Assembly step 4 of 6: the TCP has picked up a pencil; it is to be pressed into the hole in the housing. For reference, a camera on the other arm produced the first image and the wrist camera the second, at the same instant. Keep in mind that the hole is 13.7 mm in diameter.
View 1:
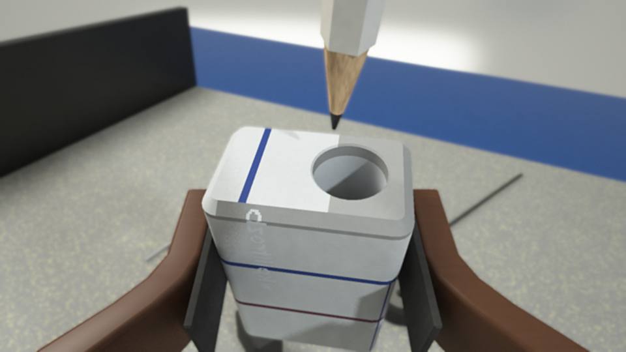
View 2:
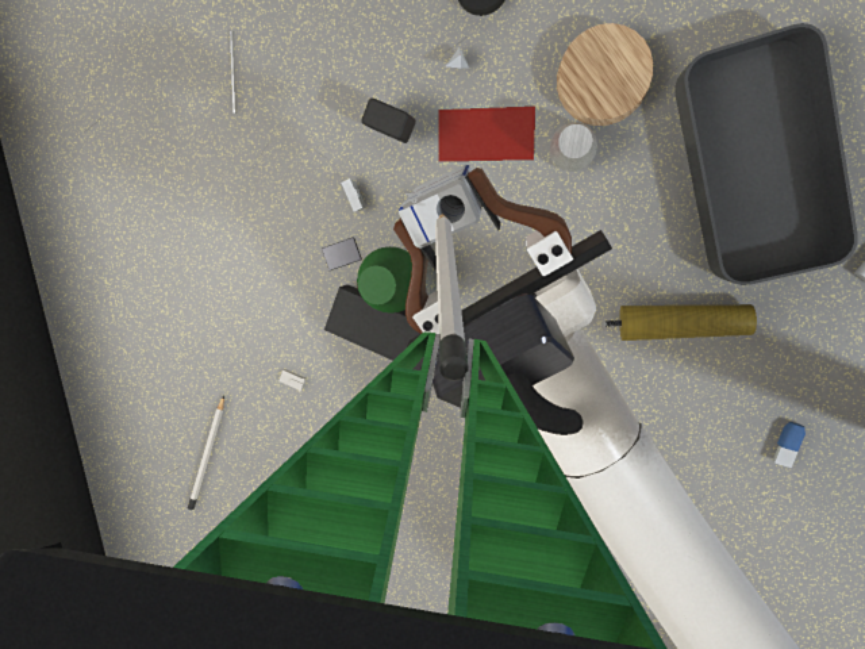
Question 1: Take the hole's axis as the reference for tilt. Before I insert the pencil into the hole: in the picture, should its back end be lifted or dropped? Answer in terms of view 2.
Lifted

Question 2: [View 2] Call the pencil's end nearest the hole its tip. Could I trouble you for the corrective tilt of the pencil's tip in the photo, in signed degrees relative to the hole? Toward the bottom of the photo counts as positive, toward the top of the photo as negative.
+4°

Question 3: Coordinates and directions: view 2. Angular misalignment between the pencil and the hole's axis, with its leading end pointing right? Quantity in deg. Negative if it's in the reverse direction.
-7

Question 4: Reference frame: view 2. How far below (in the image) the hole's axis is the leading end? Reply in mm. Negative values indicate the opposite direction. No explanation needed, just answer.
0.7

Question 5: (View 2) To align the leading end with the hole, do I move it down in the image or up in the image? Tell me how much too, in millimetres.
up, 0.7 mm
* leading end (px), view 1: [333, 128]
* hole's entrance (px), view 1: [350, 169]
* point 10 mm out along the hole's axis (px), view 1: [354, 125]
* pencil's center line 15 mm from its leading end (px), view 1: [345, 49]
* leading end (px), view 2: [442, 214]
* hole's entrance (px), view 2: [450, 209]
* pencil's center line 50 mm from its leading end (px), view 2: [444, 249]
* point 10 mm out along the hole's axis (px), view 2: [448, 213]
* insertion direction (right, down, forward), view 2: [0.12, -0.39, 0.91]
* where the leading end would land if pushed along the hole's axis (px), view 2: [443, 210]
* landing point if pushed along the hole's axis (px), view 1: [332, 164]
